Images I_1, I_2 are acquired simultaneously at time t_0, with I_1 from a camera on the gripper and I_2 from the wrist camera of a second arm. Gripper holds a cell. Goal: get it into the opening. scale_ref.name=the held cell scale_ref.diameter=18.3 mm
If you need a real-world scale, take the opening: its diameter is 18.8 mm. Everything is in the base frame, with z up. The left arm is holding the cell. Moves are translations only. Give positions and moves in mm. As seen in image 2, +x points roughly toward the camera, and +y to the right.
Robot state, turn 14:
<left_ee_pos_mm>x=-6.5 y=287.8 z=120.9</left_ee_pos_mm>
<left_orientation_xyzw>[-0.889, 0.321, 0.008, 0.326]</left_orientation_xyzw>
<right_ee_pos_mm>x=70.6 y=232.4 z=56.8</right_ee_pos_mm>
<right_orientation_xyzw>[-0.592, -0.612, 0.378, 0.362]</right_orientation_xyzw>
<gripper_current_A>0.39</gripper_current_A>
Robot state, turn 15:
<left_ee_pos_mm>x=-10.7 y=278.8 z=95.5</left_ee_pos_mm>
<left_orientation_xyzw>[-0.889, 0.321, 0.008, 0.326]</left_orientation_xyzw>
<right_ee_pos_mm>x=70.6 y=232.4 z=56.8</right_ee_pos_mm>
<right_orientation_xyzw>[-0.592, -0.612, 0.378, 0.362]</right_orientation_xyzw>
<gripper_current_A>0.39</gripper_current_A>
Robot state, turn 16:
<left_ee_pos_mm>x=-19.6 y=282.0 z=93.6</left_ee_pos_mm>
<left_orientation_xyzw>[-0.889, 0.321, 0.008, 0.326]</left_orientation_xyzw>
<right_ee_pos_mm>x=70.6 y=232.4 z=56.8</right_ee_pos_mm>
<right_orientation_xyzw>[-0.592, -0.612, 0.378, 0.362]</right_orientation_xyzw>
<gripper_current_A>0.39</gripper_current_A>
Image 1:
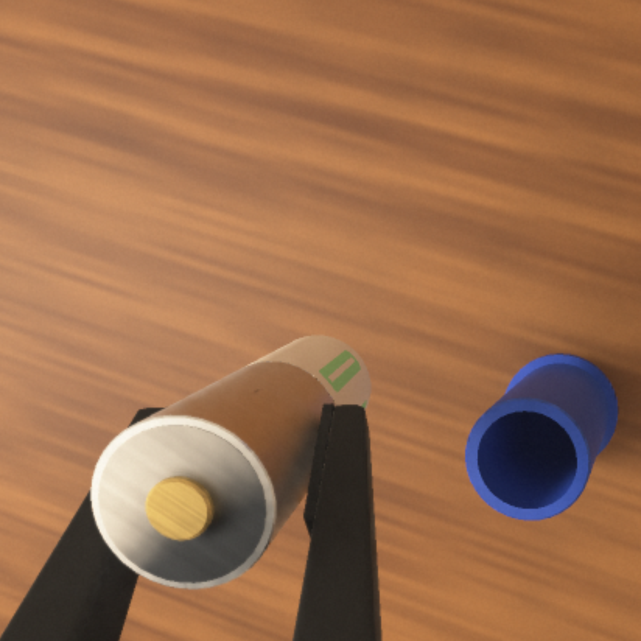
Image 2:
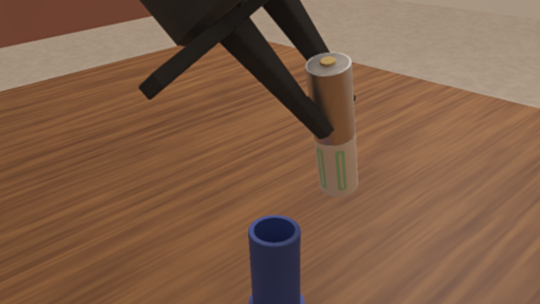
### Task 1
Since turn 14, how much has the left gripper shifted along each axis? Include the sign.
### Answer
x=-13.1 y=-5.8 z=-27.3
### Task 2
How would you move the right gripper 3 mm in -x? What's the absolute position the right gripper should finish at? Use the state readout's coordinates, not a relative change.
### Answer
x=67.6 y=232.4 z=56.8
